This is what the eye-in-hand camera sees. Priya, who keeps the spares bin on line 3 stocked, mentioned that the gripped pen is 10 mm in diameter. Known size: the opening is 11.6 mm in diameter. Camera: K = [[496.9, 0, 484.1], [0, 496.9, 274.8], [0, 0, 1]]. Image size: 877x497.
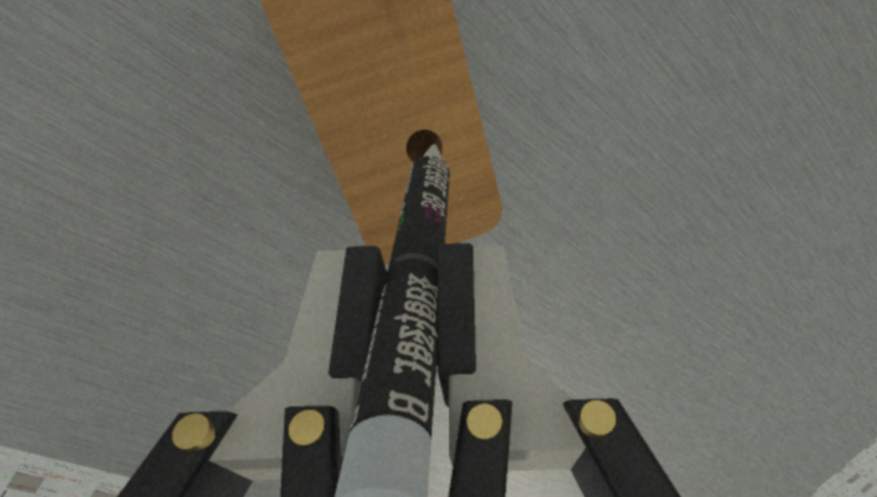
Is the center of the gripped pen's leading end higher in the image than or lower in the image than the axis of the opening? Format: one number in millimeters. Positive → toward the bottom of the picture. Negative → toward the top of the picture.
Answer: -3.8
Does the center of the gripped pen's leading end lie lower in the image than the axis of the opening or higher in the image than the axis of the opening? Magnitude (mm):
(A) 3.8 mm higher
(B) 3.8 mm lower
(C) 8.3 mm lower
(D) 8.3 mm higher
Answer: A
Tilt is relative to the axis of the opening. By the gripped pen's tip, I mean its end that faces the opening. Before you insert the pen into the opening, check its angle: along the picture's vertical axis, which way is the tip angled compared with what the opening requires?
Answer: Up
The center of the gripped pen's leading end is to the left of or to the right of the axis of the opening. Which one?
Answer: right
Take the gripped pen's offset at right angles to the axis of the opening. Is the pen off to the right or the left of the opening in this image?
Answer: The right
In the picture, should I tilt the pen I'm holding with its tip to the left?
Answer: Yes
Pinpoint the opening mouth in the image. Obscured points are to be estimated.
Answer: [424, 148]
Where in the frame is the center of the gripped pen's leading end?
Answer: [434, 145]
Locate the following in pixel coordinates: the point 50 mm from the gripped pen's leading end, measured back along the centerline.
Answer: [421, 234]
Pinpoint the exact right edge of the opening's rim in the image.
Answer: [442, 146]
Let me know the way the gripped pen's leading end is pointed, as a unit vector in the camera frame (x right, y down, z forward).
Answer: [-0.03, -0.58, 0.82]
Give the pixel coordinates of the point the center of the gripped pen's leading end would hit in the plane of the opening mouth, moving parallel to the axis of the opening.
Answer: [427, 135]
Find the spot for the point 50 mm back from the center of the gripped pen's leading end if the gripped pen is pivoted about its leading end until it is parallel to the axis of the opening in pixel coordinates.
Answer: [477, 207]
